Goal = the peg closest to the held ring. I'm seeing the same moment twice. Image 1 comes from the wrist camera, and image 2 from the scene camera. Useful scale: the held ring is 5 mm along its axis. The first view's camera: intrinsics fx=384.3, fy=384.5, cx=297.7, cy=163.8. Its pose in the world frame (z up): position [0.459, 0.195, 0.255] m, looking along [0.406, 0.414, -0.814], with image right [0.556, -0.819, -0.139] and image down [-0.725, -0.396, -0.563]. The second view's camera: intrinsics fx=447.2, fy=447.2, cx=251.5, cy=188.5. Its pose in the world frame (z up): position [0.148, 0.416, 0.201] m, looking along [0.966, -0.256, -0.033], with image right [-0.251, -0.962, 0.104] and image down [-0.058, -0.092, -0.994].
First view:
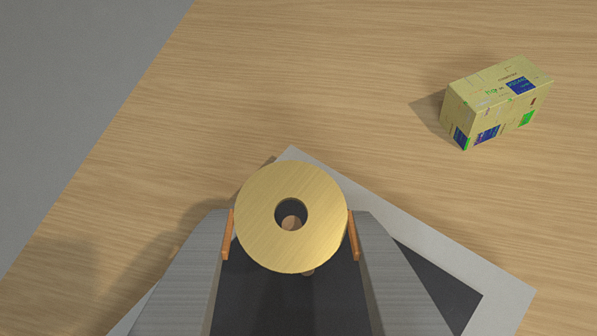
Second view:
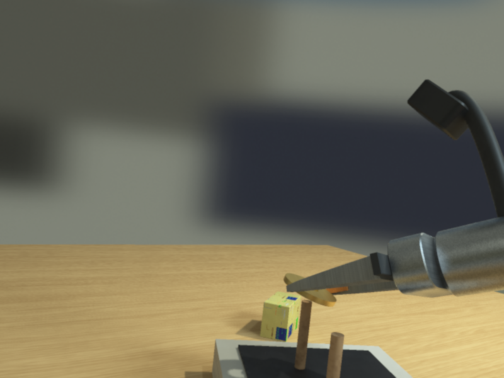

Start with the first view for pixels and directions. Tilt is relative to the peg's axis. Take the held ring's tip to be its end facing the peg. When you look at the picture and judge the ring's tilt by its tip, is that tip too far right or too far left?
The tip is too far left.

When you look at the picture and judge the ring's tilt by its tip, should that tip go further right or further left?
The tip should go further right.

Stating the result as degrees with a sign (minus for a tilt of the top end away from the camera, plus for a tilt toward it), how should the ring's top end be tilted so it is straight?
-19°
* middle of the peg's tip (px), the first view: [291, 224]
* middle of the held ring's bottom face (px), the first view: [290, 216]
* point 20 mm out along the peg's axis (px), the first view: [284, 203]
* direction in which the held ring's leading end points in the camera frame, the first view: [-0.04, 0.31, 0.95]
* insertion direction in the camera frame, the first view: [0.14, 0.56, 0.81]
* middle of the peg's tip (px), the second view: [306, 301]
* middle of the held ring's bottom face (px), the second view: [308, 291]
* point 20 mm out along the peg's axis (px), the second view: [309, 278]
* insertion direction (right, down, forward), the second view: [-0.10, 0.99, 0.03]
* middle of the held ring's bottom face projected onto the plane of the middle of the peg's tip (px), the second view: [307, 301]
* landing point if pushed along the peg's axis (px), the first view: [293, 224]
